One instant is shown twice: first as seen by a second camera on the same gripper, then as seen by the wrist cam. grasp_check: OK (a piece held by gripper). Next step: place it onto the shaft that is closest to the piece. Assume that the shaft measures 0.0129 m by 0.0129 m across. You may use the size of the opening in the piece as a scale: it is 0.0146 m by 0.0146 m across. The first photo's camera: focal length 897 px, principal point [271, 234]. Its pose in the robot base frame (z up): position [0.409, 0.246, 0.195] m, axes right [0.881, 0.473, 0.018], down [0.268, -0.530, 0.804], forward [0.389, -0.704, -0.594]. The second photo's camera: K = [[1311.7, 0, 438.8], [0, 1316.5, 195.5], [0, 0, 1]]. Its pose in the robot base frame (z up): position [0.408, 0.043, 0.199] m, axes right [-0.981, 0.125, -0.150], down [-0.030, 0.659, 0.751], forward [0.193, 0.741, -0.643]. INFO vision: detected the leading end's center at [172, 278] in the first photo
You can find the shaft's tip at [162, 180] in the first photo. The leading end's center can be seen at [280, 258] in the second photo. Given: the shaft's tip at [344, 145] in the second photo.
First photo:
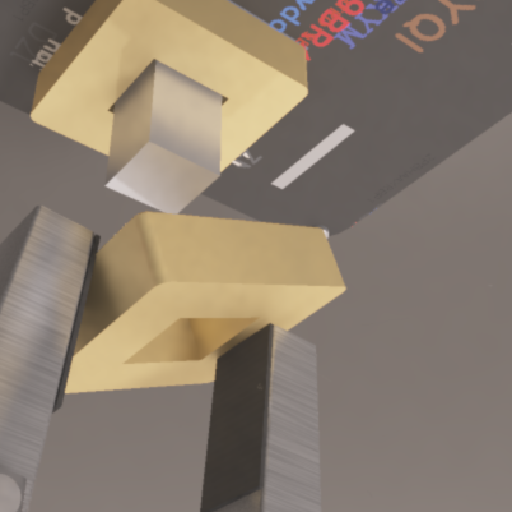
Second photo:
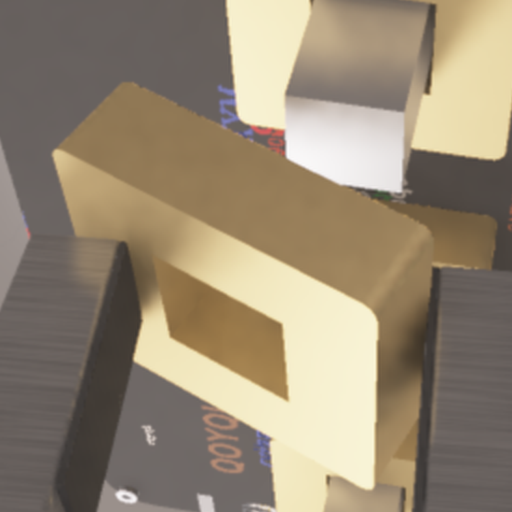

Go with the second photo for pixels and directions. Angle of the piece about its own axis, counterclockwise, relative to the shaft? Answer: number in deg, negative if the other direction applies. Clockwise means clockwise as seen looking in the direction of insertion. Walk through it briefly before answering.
Across its leading end, its midline runs from [143, 187] to [428, 333]
Matched to the shaft, that would run from [143, 189] to [428, 332]
So it's rolled about 1° clockwise
Answer: -1
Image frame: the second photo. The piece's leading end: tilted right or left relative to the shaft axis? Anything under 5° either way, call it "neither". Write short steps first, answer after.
Leading end at [280, 258]
10 mm back along its center line: [222, 331]
If it were straight, that would be at [256, 340]
The difference has a component of 35.7 px left
At about 10.49 px/mm, that's 35.7 / 10.49 = 3.4 mm
Its back end leans asin(3.4 / 10) = 20° that way, so its leading end points right
Answer: Right
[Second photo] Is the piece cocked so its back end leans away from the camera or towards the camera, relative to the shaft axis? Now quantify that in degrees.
6° away
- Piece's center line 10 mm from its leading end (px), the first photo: [191, 340]
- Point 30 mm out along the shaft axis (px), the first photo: [150, 350]
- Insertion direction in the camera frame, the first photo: [-0.02, -0.80, 0.59]
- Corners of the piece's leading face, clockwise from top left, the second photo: [119, 74], [436, 228], [421, 418], [162, 281]
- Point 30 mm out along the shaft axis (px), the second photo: [281, 377]
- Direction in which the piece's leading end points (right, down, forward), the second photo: [0.49, -0.67, 0.56]
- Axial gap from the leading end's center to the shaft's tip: 16.7 mm
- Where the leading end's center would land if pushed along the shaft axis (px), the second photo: [315, 137]
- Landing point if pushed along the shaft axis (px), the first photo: [177, 190]
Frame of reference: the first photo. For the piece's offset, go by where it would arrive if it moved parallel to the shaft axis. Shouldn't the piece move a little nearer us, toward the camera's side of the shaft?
Yes
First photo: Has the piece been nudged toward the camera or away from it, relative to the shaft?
Away from it
